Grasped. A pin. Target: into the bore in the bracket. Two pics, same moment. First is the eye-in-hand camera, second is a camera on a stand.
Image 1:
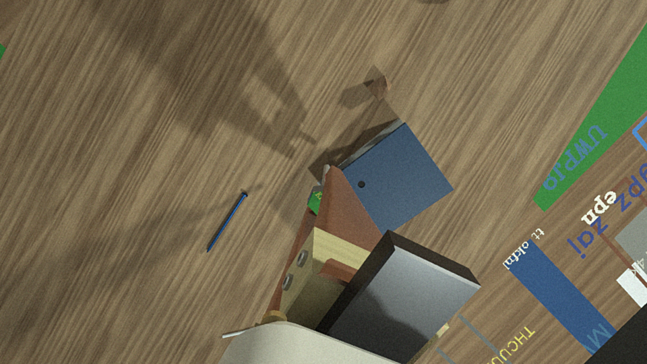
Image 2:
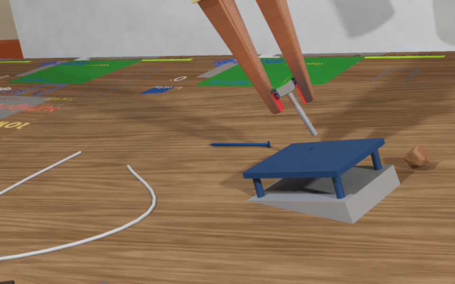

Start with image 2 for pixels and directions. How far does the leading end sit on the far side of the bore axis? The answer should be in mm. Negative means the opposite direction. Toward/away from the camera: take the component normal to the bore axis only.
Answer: +26
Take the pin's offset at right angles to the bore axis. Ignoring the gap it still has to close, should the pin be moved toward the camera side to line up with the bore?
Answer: Yes
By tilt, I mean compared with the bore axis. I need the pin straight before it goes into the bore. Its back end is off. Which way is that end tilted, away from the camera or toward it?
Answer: Toward the camera.
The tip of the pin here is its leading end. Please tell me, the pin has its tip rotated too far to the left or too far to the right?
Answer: Too far to the right.
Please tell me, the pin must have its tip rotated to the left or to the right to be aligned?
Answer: To the left.
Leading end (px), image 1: [326, 167]
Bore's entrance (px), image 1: [361, 184]
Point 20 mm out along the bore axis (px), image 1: [363, 191]
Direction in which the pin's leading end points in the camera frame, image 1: [0.06, -0.49, 0.87]
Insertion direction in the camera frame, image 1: [0.06, -0.21, 0.98]
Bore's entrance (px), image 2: [309, 149]
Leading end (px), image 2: [314, 134]
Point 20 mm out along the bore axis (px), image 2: [301, 120]
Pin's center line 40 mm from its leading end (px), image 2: [285, 87]
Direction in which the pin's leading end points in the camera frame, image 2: [0.54, 0.81, 0.23]
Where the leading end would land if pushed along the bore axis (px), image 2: [315, 138]
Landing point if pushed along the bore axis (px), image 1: [326, 166]
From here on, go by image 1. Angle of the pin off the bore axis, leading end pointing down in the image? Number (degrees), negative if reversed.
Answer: -17
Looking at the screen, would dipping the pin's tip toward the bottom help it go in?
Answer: Yes
